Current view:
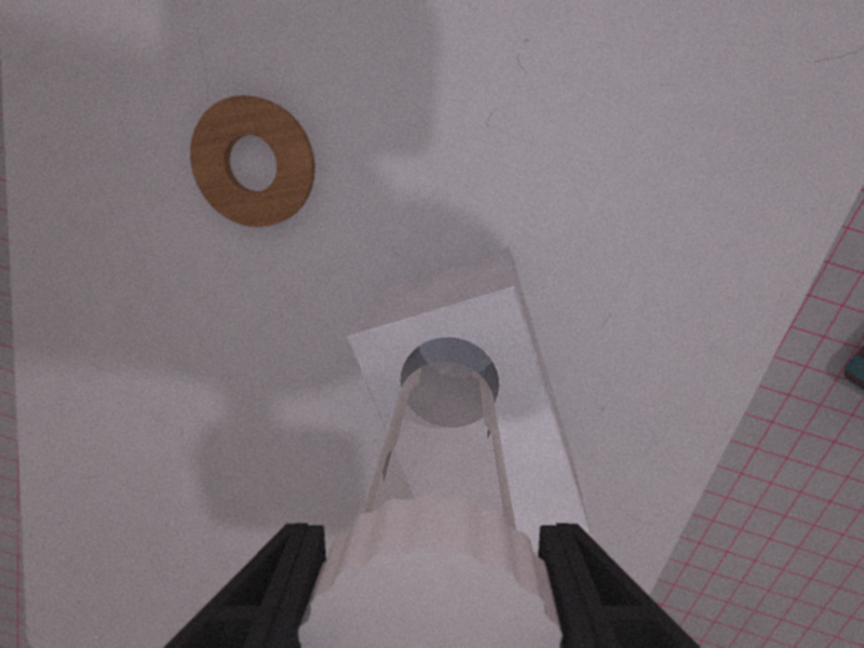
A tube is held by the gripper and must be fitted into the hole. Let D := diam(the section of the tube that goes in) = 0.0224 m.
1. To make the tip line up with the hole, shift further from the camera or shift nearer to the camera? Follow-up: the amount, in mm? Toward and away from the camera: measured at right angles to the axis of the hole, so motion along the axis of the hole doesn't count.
Nearer, 1.7 mm

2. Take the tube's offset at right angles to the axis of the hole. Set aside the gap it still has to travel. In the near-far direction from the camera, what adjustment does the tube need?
Move it nearer the camera.

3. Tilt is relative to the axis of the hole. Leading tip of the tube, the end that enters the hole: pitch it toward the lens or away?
Toward the lens
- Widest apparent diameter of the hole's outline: 99 px
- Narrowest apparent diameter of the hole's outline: 89 px
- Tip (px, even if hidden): (445, 405)
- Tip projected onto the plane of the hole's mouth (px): (448, 390)

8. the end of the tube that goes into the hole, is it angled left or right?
left

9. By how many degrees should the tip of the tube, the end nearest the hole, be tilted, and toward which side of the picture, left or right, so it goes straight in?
3° to the right
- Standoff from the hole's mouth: 8.3 mm
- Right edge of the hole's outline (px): (498, 393)
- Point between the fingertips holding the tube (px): (432, 560)
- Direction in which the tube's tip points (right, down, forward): [0.05, -0.24, 0.97]
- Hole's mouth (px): (449, 383)
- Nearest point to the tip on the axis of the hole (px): (446, 399)
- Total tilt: 6 deg
